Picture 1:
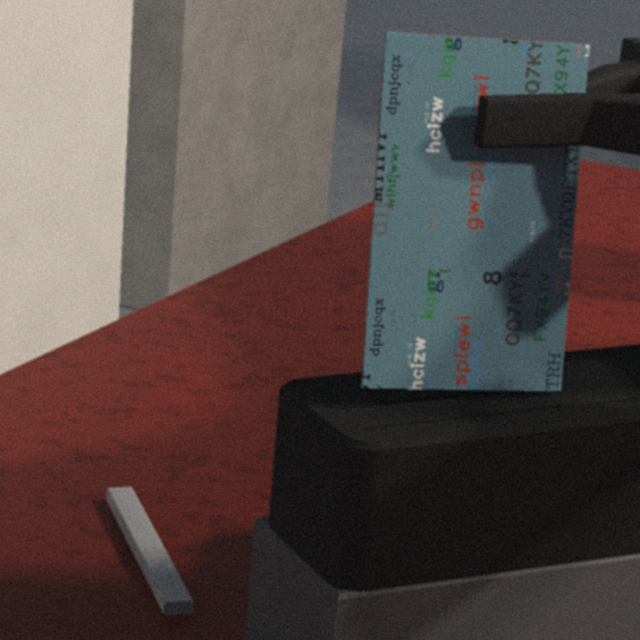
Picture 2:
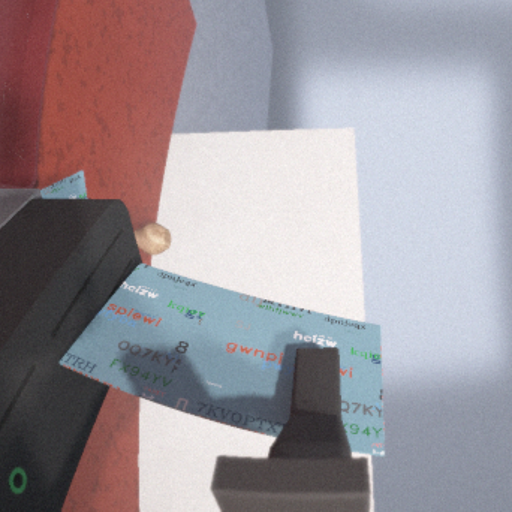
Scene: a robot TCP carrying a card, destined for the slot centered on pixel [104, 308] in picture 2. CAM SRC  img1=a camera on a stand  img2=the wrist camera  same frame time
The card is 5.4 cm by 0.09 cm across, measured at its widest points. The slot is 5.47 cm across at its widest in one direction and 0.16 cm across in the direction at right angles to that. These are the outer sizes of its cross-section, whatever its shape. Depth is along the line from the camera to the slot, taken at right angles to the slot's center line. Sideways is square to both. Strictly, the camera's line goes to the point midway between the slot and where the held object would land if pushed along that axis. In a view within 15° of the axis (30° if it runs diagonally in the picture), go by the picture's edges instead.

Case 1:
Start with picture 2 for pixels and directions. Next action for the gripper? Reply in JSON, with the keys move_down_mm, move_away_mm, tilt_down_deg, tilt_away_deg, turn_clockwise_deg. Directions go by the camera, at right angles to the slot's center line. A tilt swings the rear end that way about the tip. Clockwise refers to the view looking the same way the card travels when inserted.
{"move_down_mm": 0.5, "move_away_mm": 6.5, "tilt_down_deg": -14, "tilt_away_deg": -6, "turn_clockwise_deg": -5}
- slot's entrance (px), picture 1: [435, 397]
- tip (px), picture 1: [462, 390]
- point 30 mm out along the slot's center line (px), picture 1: [449, 283]
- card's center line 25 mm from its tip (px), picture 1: [469, 289]
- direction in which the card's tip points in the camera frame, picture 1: [-0.04, 0.99, 0.15]
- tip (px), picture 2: [103, 306]
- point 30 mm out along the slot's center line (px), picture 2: [190, 314]
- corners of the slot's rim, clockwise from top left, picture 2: [131, 258], [132, 262], [72, 370], [70, 366]
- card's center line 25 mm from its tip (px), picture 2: [178, 332]
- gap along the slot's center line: 3 mm
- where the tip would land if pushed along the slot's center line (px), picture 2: [94, 305]
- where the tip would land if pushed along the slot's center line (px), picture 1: [460, 402]
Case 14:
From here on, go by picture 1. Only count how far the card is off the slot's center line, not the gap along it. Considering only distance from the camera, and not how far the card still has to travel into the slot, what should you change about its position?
Move it farther from the camera
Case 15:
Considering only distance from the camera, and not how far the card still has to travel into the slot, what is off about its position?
It is too close to the camera
